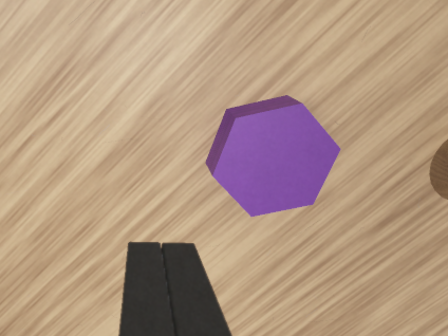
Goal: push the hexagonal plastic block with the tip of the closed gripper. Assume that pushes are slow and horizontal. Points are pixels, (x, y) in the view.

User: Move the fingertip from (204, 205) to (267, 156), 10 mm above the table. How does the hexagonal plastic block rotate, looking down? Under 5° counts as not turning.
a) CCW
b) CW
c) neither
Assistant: c

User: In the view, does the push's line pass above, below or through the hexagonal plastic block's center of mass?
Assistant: Through it

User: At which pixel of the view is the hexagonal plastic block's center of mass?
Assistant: (269, 156)

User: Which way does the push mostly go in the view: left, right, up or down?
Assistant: right
